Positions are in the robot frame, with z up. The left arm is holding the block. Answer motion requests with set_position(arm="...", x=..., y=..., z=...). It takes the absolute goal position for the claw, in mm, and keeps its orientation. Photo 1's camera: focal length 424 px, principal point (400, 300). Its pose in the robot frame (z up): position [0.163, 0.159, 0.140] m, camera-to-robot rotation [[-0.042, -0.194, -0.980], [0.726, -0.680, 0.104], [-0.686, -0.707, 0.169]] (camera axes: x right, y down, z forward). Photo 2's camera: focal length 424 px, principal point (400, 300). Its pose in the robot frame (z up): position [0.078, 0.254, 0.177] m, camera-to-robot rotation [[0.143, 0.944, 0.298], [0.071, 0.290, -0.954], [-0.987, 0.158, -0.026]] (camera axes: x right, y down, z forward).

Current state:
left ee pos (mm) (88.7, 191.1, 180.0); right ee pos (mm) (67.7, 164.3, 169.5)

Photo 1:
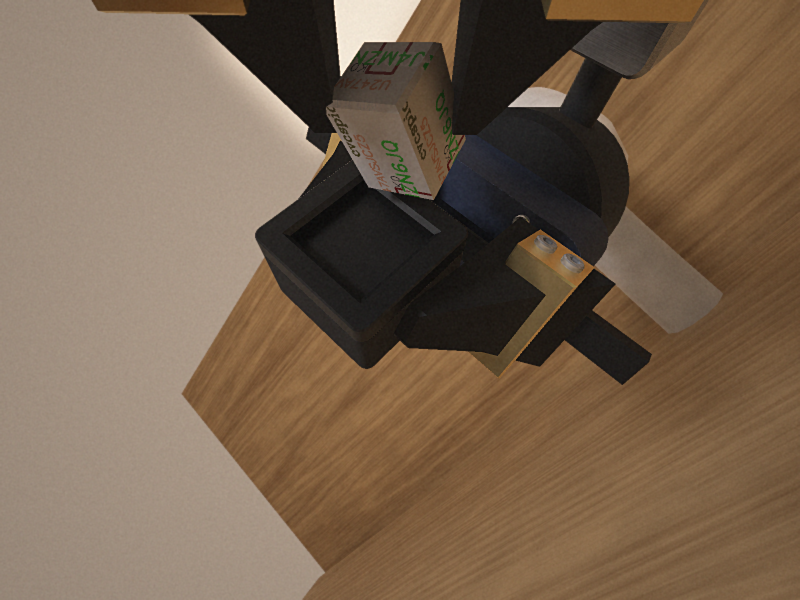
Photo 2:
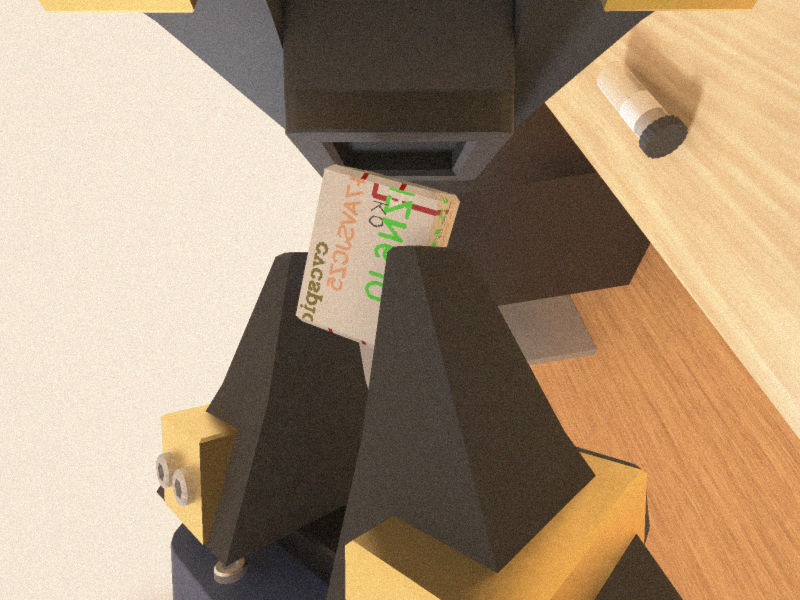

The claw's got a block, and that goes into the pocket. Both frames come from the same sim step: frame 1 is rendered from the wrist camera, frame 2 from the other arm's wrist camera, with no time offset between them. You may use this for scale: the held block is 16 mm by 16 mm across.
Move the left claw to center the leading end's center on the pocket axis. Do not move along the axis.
set_position(arm="left", x=92.6, y=174.6, z=179.5)
